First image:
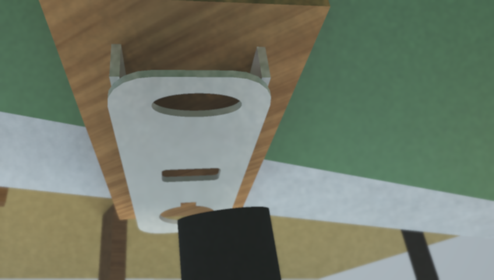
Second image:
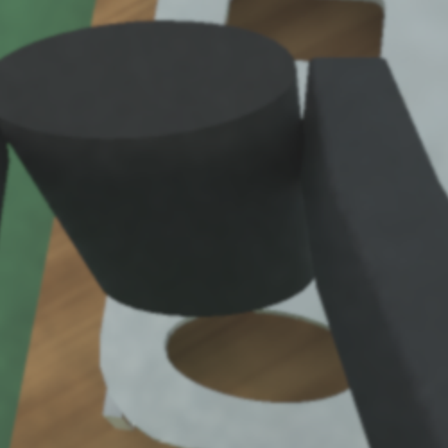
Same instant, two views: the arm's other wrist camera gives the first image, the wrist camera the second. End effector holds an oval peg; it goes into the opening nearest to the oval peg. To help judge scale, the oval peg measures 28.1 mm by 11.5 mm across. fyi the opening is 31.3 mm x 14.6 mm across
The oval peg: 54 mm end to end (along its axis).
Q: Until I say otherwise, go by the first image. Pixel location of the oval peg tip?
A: (223, 214)
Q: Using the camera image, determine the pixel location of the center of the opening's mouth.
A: (197, 105)
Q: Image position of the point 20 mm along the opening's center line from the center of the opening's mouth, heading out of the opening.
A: (200, 157)
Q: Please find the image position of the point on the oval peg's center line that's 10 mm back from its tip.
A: (227, 248)
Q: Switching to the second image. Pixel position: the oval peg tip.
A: (205, 273)
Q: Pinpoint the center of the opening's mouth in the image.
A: (262, 354)
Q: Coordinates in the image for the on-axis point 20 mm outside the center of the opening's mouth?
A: (256, 324)
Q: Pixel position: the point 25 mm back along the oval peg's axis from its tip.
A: (179, 201)
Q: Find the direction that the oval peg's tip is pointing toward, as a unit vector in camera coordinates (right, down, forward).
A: [0.15, 0.41, 0.90]
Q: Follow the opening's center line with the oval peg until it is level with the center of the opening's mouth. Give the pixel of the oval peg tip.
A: (226, 341)
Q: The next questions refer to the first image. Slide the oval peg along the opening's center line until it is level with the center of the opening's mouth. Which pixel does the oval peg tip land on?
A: (213, 107)
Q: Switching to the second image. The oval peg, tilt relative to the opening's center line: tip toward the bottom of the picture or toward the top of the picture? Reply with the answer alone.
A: Down
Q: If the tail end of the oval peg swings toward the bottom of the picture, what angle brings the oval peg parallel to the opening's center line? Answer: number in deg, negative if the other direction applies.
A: 2
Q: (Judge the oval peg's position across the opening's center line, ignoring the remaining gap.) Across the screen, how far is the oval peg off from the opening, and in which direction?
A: 5.5 mm to the left
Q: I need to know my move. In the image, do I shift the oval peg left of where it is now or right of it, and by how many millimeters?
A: Right of it, 5.5 mm
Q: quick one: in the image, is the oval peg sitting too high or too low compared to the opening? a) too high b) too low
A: a
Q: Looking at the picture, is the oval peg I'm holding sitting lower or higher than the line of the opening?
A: higher
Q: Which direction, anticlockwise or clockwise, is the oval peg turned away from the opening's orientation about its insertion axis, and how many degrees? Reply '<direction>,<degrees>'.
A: anticlockwise,9
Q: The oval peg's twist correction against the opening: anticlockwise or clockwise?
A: The twist correction is clockwise.
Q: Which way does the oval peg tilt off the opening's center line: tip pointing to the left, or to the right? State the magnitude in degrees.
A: 2° right
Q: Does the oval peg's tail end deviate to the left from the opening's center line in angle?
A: Yes
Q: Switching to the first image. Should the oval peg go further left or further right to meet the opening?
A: left
